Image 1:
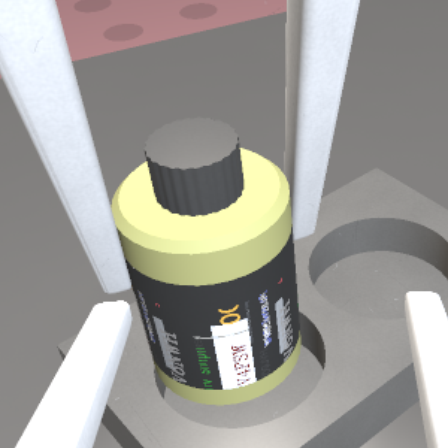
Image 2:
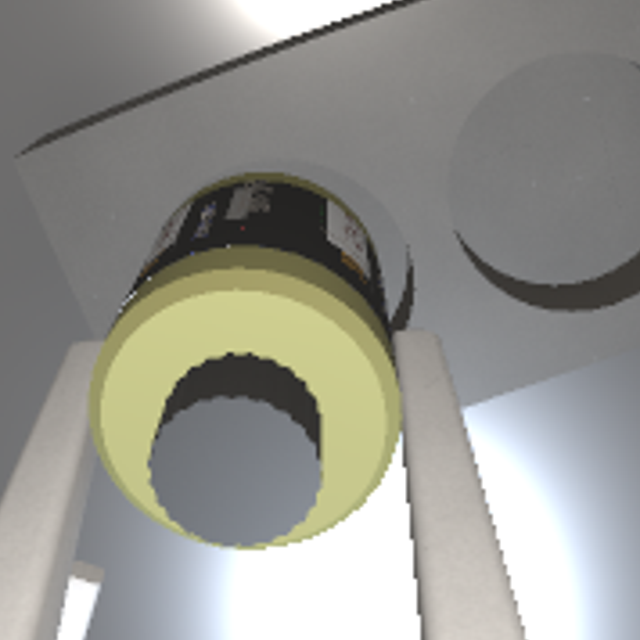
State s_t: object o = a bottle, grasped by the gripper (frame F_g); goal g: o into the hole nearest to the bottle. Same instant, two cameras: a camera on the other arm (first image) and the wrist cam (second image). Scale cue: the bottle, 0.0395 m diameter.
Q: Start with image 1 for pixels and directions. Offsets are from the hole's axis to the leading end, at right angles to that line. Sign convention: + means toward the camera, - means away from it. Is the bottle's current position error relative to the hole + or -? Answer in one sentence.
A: The error is -.
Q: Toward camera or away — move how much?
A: 1.7 mm toward the camera.
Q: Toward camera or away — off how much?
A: 1.7 mm away from the camera.
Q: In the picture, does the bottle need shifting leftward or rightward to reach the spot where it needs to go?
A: It needs shifting rightward.
